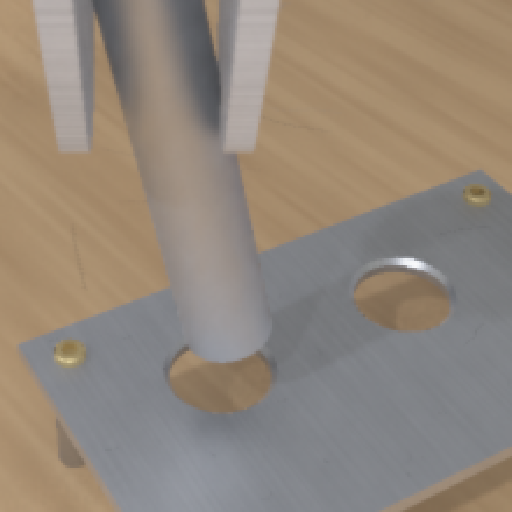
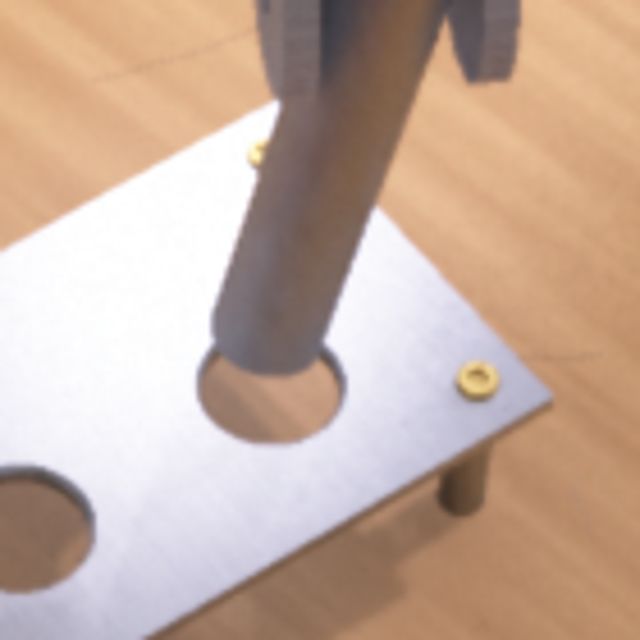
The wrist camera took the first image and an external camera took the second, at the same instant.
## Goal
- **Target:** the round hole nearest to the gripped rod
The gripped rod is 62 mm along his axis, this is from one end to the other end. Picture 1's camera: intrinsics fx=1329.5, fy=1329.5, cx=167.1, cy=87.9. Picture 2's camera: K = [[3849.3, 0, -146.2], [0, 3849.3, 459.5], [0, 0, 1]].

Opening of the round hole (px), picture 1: (220, 369)
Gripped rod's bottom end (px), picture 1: (228, 327)
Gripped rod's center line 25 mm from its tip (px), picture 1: (194, 189)
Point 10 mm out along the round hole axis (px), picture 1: (222, 316)
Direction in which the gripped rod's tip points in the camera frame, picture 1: [0.19, 0.78, 0.60]
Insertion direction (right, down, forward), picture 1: [0.00, 0.82, 0.57]
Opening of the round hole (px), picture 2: (270, 383)
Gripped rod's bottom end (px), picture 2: (265, 331)
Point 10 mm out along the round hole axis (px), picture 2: (274, 325)
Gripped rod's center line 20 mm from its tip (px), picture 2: (312, 198)
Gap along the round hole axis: 8 mm
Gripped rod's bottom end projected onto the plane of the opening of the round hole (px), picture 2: (262, 380)
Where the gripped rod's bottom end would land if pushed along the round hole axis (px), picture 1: (226, 371)
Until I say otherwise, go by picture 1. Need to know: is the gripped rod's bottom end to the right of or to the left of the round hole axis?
Right
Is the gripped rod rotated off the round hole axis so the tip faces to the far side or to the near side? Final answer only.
Far side
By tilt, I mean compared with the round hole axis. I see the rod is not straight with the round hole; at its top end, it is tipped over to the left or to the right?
It is tipped to the left.
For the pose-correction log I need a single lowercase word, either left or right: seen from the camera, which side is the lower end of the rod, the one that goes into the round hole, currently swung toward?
right
